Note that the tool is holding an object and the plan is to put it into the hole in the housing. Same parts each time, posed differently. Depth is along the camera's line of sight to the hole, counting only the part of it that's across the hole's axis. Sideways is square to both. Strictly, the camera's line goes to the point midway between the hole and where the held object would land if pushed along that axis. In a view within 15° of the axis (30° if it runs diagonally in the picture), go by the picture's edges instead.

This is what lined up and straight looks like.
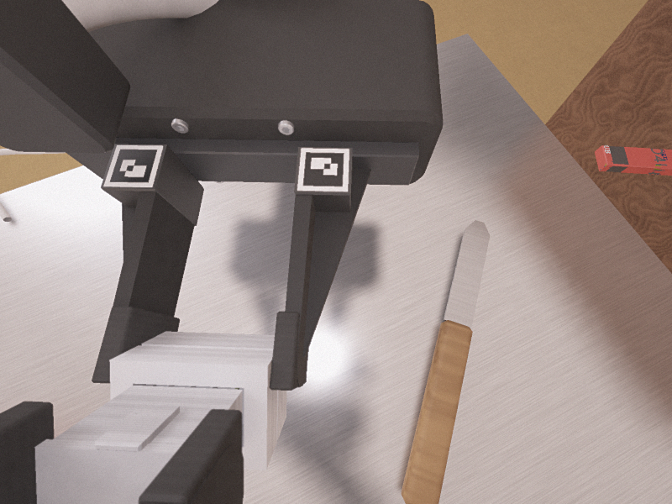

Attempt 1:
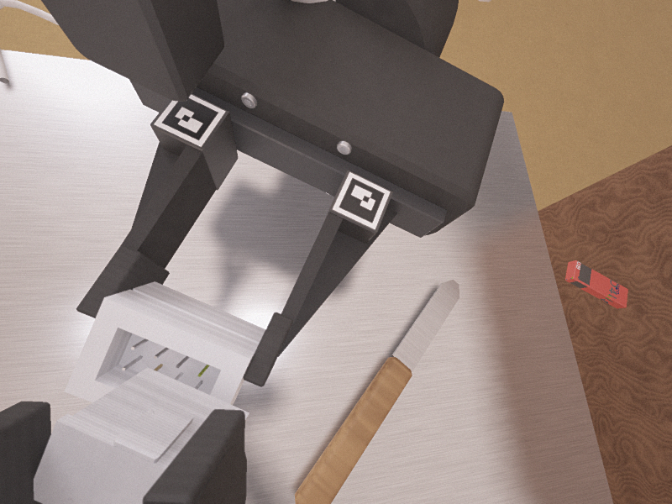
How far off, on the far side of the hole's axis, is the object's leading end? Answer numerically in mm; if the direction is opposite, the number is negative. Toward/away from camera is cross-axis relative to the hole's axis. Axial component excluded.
0.3
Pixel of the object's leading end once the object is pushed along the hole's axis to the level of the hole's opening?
(195, 406)
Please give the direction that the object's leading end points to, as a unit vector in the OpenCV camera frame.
[0.03, -0.06, 1.00]

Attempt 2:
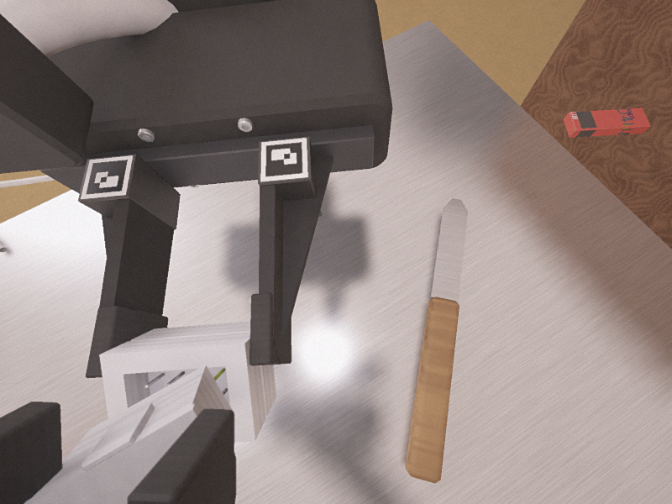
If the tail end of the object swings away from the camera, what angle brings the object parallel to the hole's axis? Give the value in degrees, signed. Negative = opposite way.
14
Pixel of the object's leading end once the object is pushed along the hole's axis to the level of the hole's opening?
(182, 404)
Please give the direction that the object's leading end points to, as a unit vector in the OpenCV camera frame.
[-0.29, -0.04, 0.96]

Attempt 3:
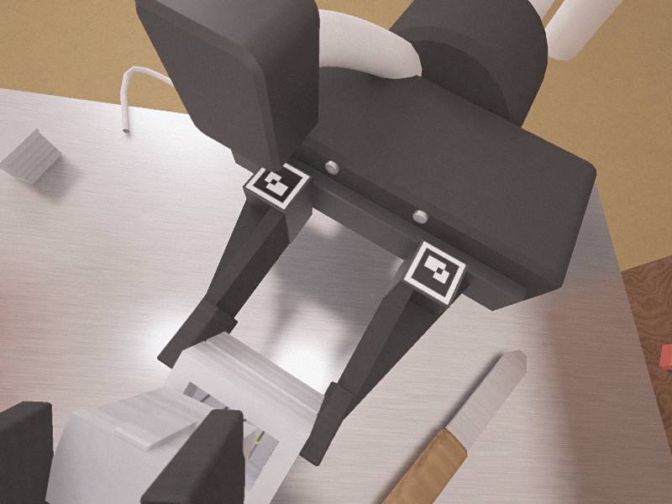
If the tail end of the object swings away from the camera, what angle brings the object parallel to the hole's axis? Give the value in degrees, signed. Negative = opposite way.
2
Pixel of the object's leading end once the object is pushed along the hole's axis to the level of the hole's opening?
(209, 427)
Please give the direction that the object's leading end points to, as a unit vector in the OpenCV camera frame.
[0.21, 0.17, 0.96]

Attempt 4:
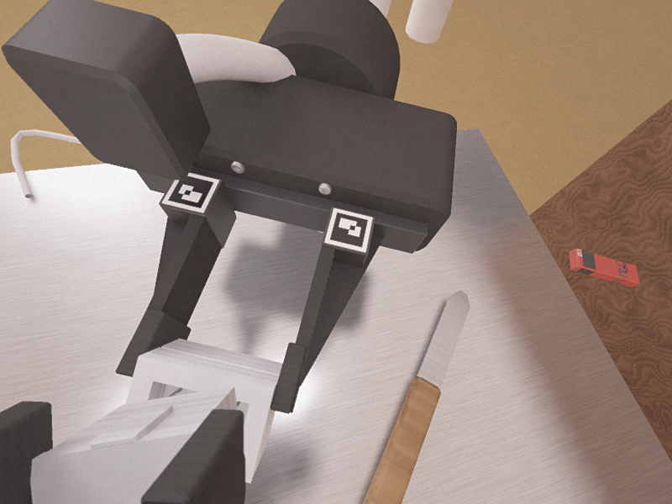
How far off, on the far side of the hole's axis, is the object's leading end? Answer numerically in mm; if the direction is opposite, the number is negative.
-3.9
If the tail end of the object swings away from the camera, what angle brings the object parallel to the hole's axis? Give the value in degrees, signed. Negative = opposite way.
0
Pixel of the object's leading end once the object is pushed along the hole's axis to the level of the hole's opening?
(201, 406)
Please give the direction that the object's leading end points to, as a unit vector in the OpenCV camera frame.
[-0.02, 0.05, 1.00]

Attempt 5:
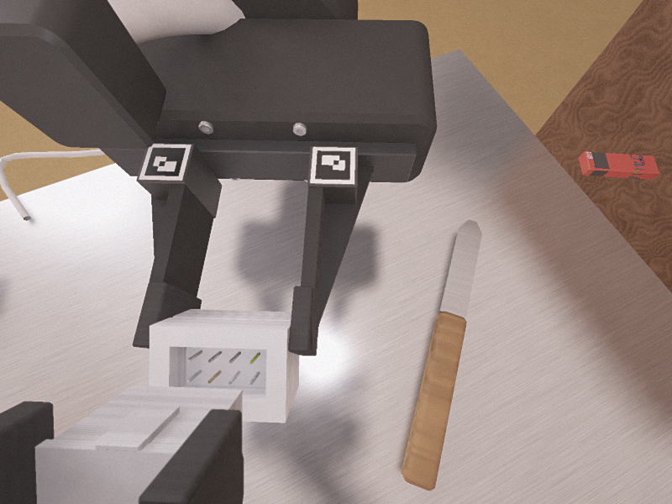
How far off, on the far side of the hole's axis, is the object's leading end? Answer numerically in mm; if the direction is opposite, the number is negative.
5.5
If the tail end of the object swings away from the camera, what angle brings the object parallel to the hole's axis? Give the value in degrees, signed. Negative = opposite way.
-2
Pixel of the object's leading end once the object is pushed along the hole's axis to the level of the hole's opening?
(209, 393)
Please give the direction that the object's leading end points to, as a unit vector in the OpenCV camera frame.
[0.03, -0.06, 1.00]
